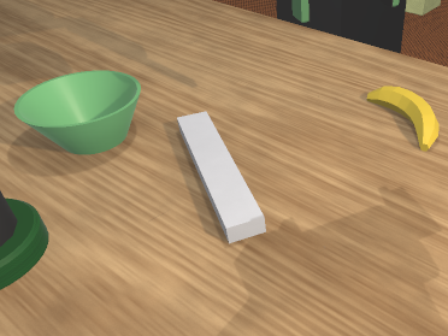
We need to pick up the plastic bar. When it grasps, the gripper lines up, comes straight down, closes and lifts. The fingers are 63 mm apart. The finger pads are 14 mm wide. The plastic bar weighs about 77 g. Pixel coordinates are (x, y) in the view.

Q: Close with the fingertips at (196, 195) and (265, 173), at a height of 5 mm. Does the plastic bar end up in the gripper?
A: Yes.
